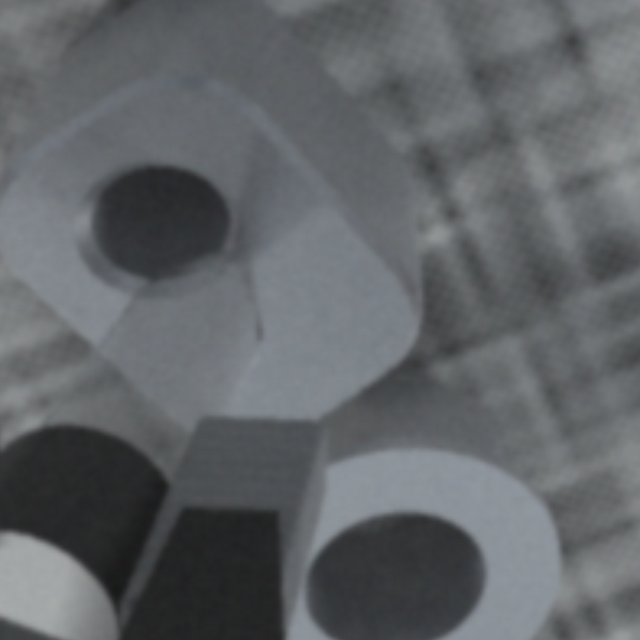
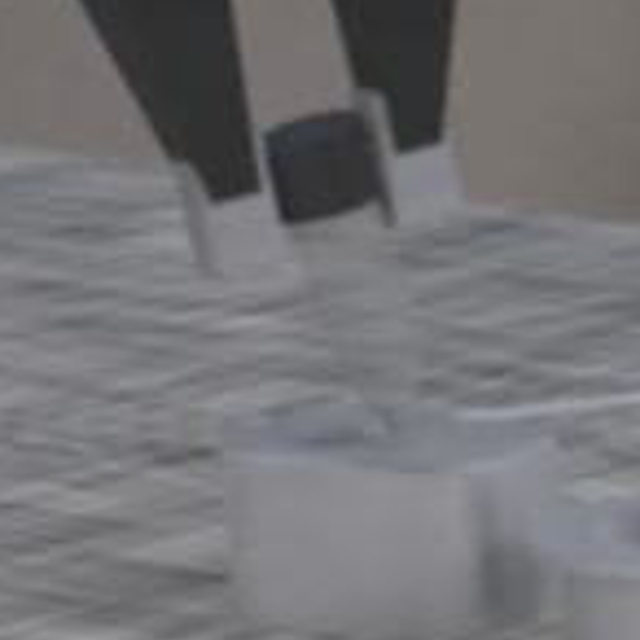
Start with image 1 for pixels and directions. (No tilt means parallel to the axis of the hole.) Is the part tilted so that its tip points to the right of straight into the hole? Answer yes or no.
yes

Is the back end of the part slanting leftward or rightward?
It slants leftward.

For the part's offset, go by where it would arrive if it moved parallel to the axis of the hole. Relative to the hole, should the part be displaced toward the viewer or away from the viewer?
Toward the viewer

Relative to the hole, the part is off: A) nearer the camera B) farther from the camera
B

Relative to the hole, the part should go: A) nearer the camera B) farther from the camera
A

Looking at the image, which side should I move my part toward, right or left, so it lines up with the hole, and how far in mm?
Left, 8.0 mm
